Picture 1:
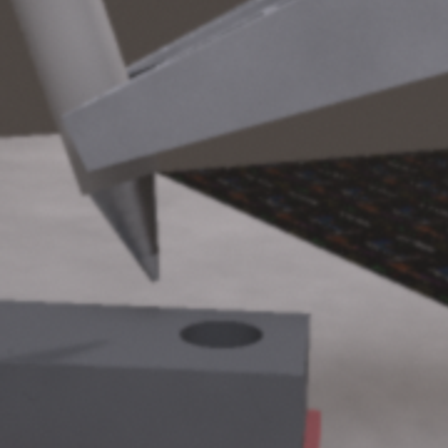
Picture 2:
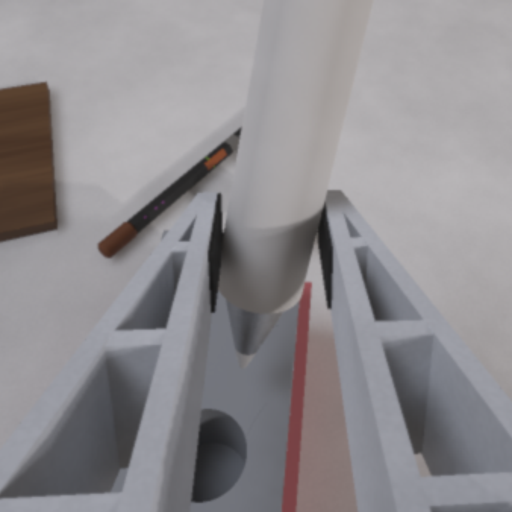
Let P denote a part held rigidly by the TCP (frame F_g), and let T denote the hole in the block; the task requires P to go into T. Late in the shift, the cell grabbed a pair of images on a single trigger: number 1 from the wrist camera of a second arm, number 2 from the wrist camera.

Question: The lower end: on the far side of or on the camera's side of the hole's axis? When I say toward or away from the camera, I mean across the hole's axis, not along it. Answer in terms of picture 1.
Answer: Far side

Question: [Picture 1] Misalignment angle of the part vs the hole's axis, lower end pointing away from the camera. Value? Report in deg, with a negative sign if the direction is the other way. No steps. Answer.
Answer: -10

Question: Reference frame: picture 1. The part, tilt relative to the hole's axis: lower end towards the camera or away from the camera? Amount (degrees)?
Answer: Towards, 10°

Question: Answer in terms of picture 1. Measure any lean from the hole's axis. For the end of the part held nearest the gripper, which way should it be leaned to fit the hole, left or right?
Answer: right
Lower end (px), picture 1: (155, 280)
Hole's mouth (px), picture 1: (221, 334)
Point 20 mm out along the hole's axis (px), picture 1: (222, 248)
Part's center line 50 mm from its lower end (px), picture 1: (80, 68)
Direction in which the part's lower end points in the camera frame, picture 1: [0.31, 0.93, 0.19]
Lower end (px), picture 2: (242, 365)
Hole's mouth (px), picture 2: (203, 453)
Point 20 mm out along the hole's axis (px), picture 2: (197, 417)
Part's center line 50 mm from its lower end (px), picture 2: (282, 175)
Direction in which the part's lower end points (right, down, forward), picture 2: [-0.20, 0.90, 0.39]
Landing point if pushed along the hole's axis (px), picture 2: (243, 384)
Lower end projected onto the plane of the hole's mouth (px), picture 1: (156, 321)

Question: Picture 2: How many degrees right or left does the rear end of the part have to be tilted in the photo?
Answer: 12° left.

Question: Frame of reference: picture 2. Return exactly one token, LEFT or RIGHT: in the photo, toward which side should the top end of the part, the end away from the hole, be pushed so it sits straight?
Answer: LEFT
